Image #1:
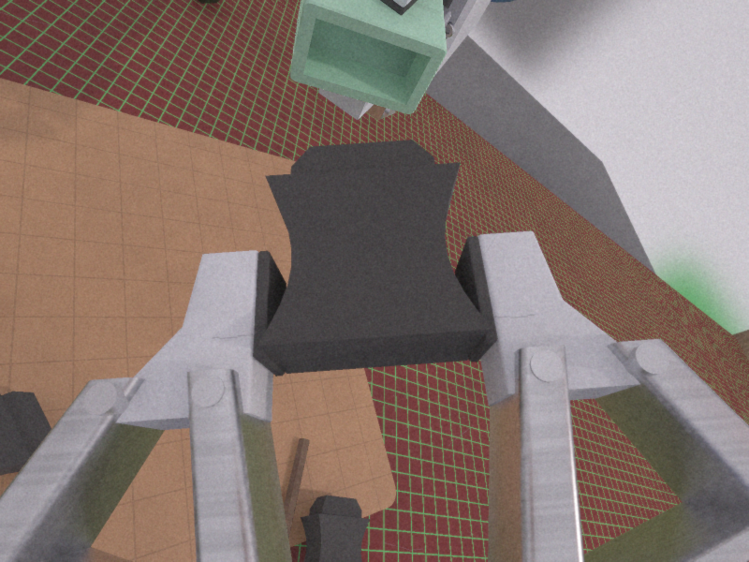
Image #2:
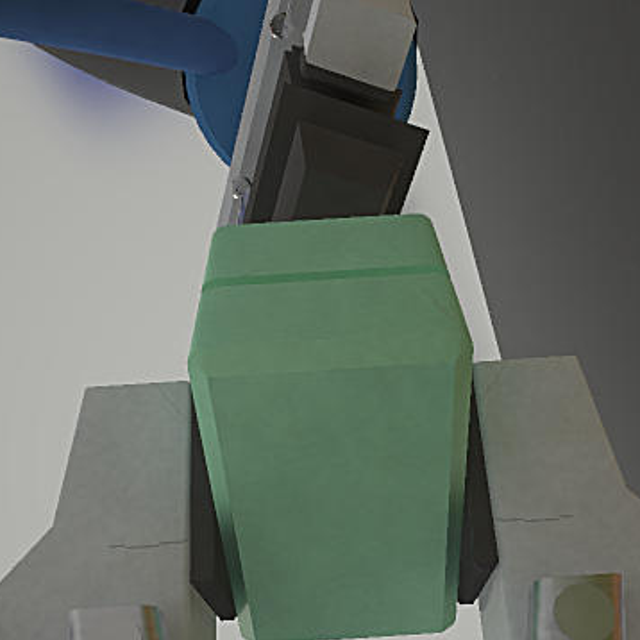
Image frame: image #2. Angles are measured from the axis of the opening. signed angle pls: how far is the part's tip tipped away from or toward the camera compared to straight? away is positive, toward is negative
-5°

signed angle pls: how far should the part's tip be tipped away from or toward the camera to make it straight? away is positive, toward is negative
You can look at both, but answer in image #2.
+5°

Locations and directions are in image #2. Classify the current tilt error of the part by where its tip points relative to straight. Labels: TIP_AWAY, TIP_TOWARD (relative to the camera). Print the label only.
TIP_TOWARD
